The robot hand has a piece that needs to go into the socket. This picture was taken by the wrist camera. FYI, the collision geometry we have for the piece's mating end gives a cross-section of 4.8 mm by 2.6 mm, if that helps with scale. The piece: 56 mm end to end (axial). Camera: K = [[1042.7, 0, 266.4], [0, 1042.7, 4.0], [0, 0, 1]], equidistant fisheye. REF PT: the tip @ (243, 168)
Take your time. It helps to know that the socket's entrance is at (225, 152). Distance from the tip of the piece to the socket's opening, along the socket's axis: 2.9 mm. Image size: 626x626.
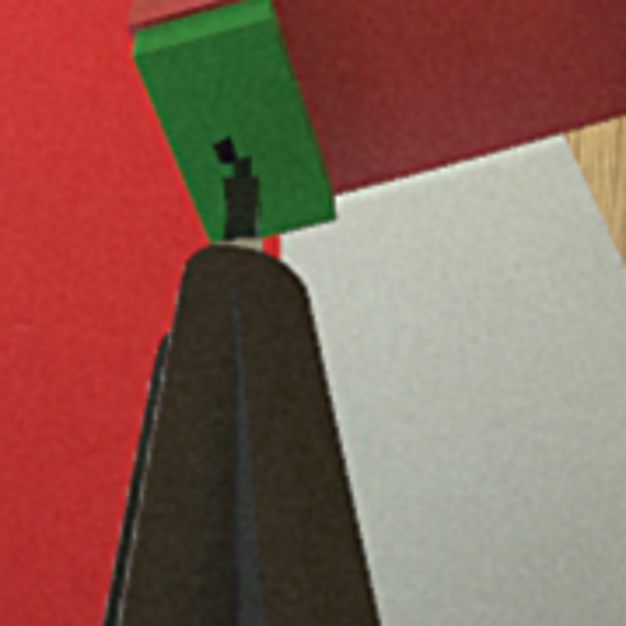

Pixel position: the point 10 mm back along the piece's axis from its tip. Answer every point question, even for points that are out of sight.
(242, 211)
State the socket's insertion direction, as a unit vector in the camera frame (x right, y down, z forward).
[-0.02, -0.43, 0.90]
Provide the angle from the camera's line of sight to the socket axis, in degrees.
34
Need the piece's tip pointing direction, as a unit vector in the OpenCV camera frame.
[-0.01, -0.46, 0.89]
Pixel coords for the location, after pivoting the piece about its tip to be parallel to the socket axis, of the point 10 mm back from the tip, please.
(242, 210)
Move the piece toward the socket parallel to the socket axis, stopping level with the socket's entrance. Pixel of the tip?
(243, 157)
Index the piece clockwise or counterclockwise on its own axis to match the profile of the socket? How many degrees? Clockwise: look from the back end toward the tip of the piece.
Can't tell exactly from this view: somewhere between 1° counterclockwise and 31° counterclockwise. A closer look or another angle would help.
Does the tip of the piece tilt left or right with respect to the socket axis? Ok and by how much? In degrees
1° right
